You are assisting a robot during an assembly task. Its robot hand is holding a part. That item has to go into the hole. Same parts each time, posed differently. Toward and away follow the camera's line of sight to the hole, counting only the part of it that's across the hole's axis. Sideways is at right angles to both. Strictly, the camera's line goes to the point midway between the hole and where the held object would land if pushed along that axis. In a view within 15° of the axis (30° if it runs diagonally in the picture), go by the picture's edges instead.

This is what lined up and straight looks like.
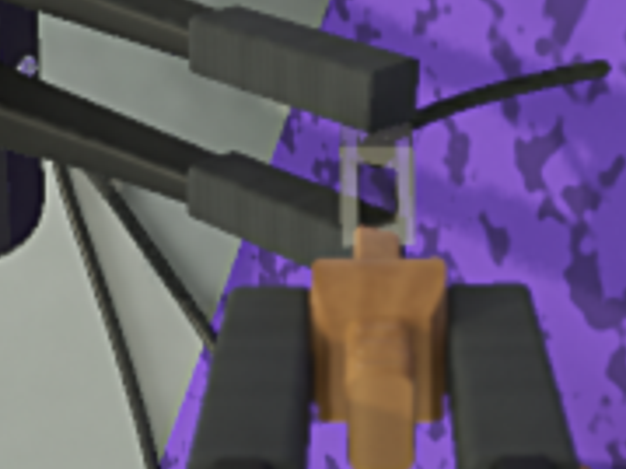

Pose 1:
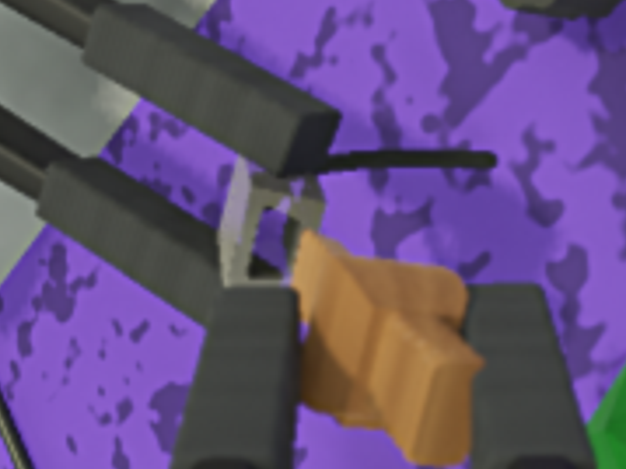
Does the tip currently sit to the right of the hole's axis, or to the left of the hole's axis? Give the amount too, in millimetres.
right, 5 mm
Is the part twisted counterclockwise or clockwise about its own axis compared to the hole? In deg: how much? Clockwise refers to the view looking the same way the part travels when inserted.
counterclockwise, 0.9°
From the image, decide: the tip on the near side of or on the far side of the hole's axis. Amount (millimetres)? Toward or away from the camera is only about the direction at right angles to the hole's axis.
0 mm
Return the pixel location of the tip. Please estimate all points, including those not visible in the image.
(314, 268)
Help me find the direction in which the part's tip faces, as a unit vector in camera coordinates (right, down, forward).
[-0.32, -0.30, 0.90]

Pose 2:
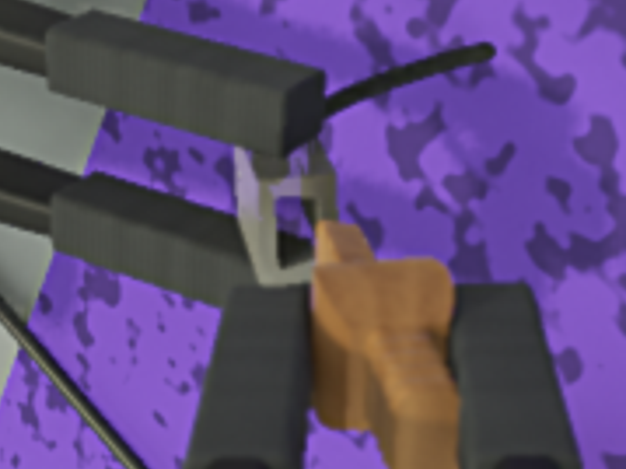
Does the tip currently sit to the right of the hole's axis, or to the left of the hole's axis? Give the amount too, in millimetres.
right, 4 mm
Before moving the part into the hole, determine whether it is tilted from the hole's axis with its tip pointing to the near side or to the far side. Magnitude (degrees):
0.0°
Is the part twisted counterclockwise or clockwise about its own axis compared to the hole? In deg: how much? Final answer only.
clockwise, 2.6°
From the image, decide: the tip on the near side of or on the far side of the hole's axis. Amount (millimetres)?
far side, 3 mm
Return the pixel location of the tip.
(337, 254)
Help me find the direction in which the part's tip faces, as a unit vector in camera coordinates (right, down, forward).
[-0.20, -0.40, 0.89]

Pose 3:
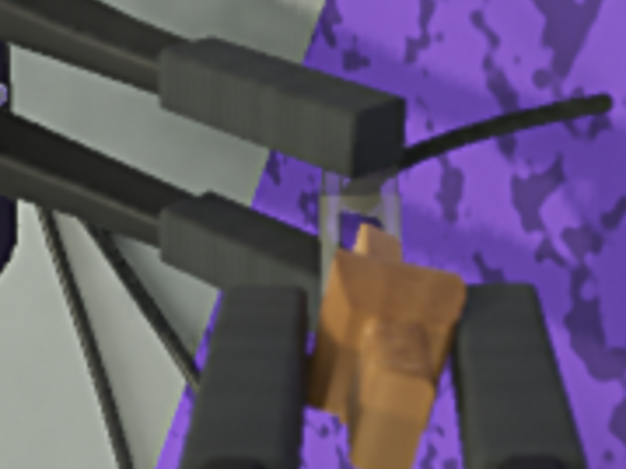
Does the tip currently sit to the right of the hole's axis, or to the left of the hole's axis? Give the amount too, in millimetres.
right, 2 mm
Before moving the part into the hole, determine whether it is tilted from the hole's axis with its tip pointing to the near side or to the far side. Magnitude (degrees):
near side, 0.1°
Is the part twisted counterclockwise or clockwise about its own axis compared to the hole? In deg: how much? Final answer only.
clockwise, 14.1°
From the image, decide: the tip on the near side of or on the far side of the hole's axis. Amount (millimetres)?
near side, 1 mm
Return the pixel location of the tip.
(373, 262)
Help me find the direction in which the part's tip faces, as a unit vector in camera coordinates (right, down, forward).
[-0.01, -0.34, 0.94]

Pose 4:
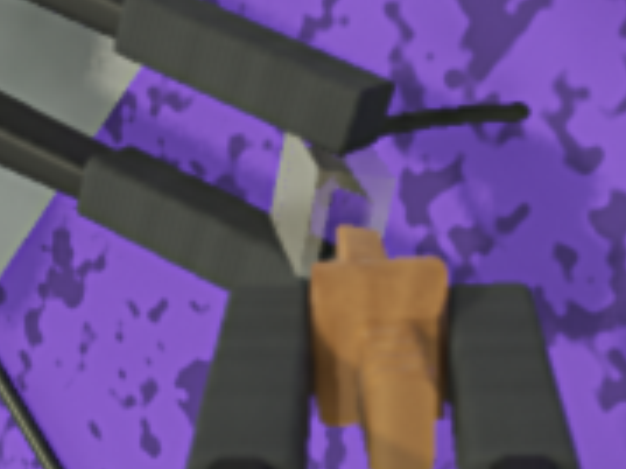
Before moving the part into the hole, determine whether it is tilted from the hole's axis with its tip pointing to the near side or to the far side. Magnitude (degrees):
far side, 4.3°
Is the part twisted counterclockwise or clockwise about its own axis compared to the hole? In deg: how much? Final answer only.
counterclockwise, 12.6°
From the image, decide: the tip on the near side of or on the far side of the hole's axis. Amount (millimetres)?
far side, 2 mm
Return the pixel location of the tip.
(359, 260)
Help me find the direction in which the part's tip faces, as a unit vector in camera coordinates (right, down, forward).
[-0.07, -0.36, 0.93]

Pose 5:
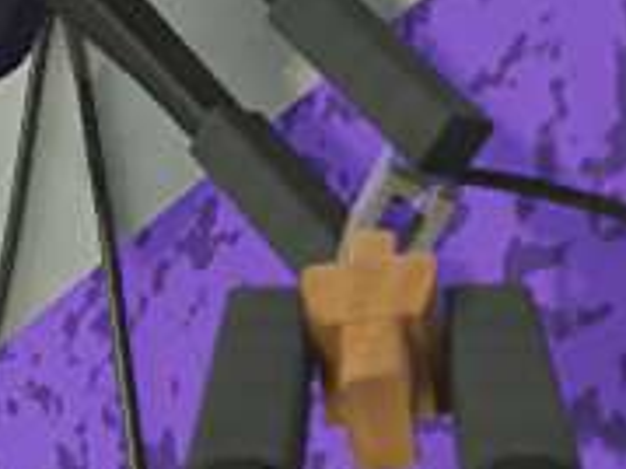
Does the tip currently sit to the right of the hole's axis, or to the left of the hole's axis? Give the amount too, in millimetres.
left, 2 mm
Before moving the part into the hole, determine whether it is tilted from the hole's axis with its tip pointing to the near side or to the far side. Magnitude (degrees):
near side, 1.0°
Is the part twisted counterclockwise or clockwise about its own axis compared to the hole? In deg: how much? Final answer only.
counterclockwise, 34.8°
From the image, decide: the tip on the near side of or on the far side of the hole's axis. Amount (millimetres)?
near side, 1 mm
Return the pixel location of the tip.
(377, 262)
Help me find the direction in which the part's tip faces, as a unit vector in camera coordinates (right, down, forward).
[0.03, -0.34, 0.94]

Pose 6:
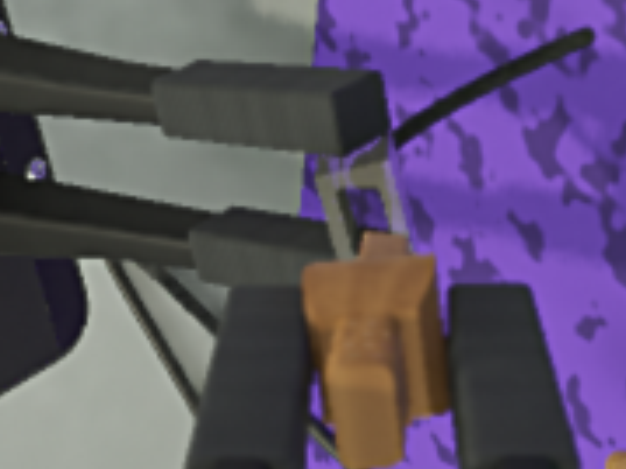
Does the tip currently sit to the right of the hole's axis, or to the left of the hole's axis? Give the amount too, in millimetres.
right, 4 mm
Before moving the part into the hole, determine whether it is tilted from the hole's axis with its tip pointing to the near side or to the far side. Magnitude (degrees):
far side, 0.3°
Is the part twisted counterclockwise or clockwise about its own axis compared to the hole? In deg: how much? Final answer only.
clockwise, 7.6°
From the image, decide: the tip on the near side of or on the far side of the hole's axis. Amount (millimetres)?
far side, 1 mm
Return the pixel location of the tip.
(390, 266)
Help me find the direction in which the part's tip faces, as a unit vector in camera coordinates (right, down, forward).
[0.10, -0.31, 0.95]

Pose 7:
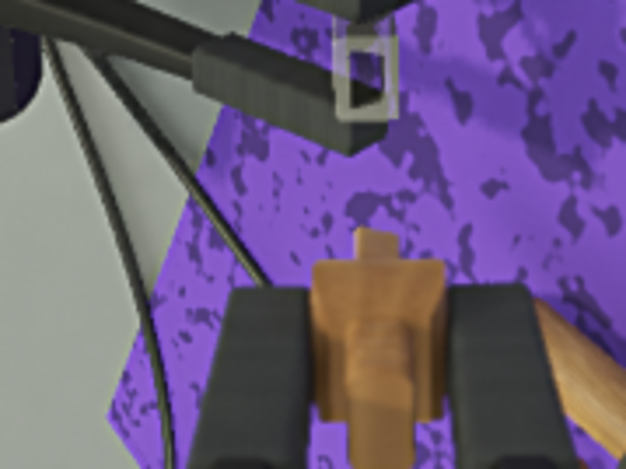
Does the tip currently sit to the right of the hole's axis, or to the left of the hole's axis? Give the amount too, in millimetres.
left, 2 mm
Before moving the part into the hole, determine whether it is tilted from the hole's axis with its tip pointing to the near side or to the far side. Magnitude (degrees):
far side, 7.7°
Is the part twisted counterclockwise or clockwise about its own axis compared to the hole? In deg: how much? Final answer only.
0.0°
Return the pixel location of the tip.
(378, 262)
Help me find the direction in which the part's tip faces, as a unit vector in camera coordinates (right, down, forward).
[0.03, -0.34, 0.94]
